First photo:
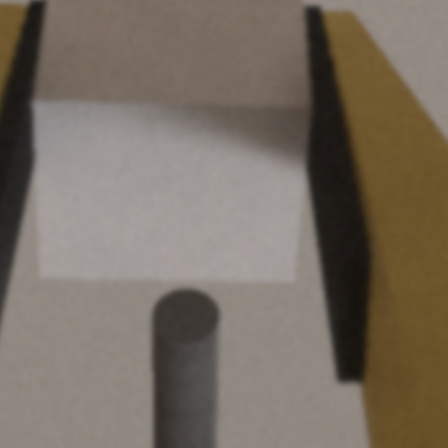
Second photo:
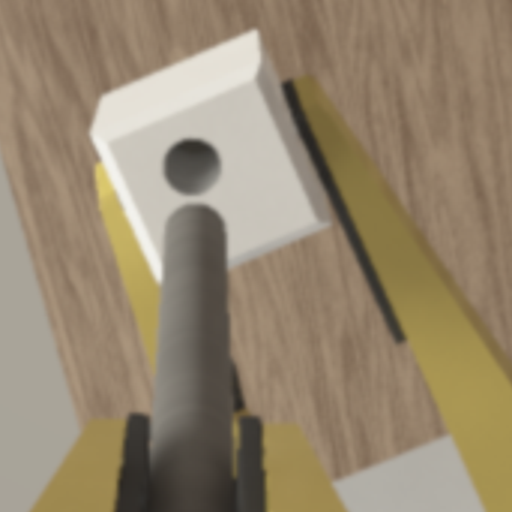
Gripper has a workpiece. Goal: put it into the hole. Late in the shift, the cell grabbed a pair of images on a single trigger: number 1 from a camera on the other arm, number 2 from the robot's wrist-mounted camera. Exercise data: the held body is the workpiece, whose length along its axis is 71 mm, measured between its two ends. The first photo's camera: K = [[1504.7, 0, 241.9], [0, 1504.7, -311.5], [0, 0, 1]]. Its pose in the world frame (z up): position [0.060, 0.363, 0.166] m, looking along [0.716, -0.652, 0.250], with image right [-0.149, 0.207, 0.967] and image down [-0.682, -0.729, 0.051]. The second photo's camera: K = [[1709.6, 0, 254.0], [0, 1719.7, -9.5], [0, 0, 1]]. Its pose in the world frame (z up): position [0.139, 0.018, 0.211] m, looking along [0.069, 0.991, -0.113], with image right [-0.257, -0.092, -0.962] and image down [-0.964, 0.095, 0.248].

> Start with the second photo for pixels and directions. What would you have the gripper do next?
Swing the workpiece's rear end 4° up in the image, pivoting on its tip. Shift the workpiece 0.6 mm left and 2.9 mm up in the image. Then slide it straight in.
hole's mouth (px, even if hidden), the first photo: (185, 169)
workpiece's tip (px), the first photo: (185, 315)
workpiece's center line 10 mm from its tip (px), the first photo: (185, 382)
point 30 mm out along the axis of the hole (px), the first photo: (178, 360)
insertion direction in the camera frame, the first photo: [0.05, -0.86, -0.51]
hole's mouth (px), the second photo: (192, 166)
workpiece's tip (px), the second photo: (195, 232)
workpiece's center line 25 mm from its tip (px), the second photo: (194, 323)
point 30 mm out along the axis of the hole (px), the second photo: (188, 237)
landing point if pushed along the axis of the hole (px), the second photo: (197, 189)
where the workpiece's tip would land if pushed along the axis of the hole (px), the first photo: (191, 193)
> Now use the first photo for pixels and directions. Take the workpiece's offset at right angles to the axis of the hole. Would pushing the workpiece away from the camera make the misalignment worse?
No
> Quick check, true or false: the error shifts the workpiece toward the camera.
True
